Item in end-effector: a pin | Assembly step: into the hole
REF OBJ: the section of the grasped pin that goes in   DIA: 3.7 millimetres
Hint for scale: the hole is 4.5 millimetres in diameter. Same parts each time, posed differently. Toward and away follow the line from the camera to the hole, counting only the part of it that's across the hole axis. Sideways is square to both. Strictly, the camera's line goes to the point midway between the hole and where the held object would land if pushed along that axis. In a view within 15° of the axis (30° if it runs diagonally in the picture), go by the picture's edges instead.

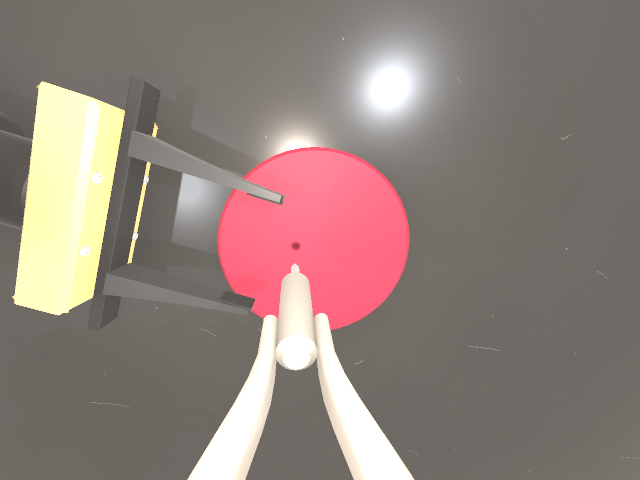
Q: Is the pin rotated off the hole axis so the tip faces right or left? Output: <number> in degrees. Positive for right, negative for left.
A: -1

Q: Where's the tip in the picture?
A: (295, 264)

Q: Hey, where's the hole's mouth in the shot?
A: (295, 246)

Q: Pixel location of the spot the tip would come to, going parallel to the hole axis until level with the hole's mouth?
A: (295, 242)

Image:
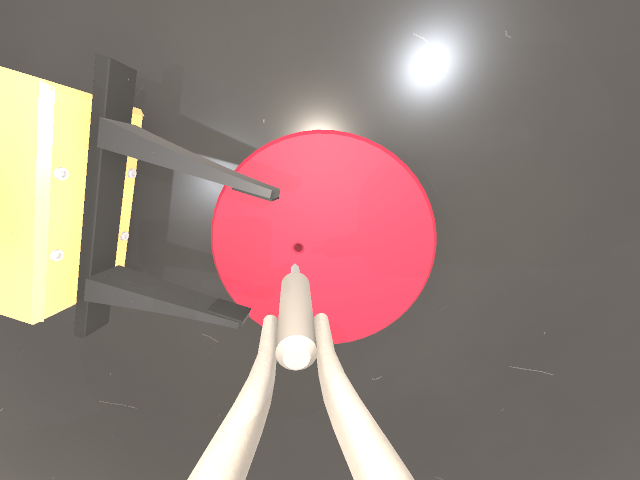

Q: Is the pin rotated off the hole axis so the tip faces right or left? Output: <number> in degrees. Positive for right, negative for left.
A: -7

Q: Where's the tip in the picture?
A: (295, 264)

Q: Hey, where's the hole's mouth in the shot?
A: (298, 248)

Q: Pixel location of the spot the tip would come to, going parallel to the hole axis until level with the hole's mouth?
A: (298, 254)

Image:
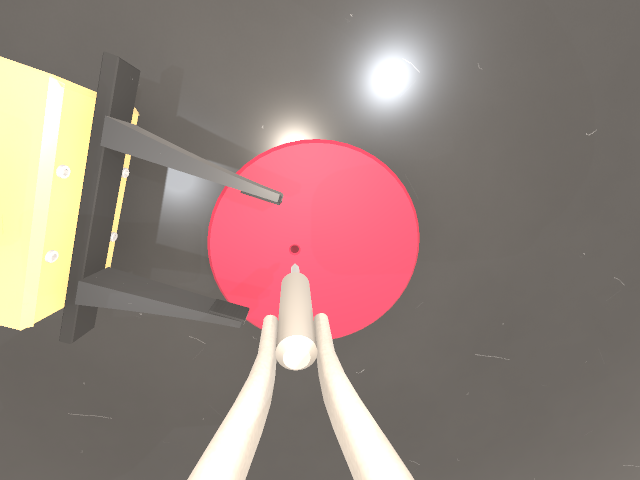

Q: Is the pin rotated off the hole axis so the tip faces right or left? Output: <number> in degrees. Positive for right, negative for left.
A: 0

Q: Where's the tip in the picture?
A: (295, 264)

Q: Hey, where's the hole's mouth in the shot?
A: (294, 249)

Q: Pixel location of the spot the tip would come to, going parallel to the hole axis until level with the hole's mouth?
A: (294, 249)

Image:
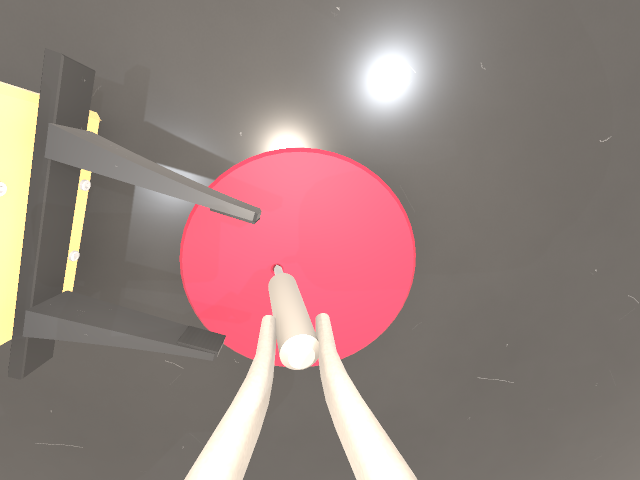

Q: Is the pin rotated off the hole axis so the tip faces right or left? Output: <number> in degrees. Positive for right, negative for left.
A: -8

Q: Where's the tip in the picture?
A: (276, 265)

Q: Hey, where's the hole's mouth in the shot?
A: (277, 269)

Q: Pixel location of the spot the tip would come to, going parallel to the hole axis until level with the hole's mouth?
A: (277, 261)

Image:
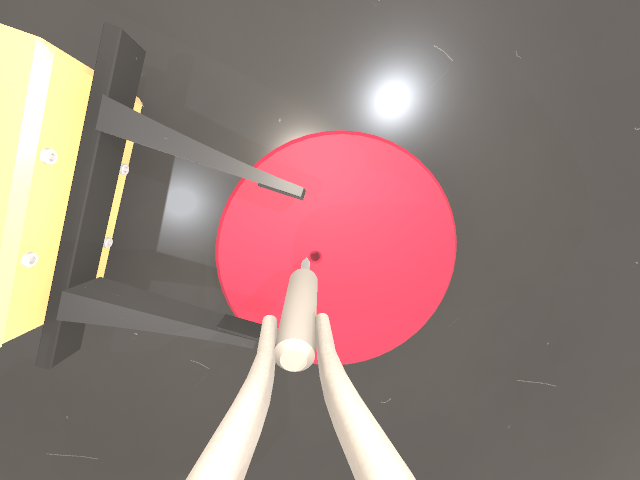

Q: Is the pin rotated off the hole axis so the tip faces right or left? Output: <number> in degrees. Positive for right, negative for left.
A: 7

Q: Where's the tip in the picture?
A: (306, 258)

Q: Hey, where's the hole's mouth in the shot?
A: (315, 257)

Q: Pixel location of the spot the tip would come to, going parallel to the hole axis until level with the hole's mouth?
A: (306, 257)

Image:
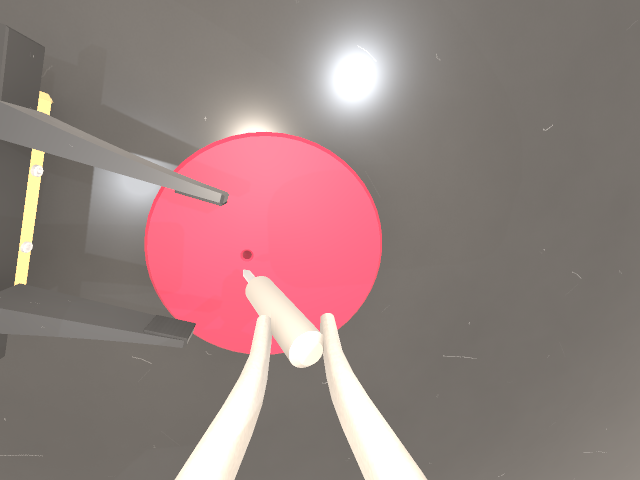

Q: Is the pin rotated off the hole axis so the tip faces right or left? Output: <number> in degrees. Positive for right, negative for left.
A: -18

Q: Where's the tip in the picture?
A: (243, 270)

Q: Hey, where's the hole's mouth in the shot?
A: (247, 255)

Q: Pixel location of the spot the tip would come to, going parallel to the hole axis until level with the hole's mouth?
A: (245, 261)

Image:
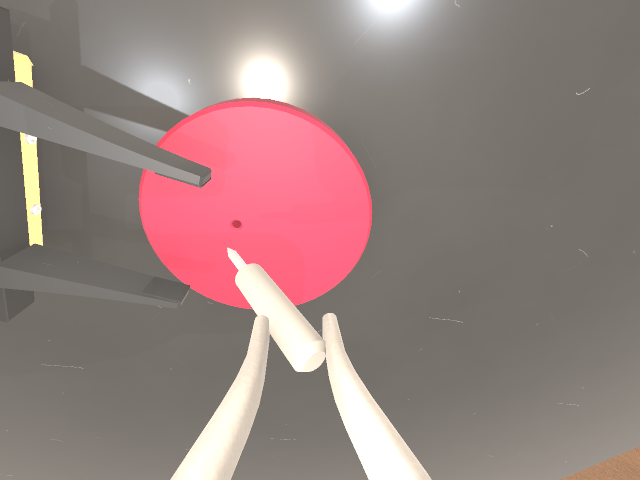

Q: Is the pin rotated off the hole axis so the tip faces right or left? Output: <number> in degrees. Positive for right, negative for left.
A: -28

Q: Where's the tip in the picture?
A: (227, 248)

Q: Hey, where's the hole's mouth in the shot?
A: (236, 225)

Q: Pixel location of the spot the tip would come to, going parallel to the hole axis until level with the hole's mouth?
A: (237, 220)
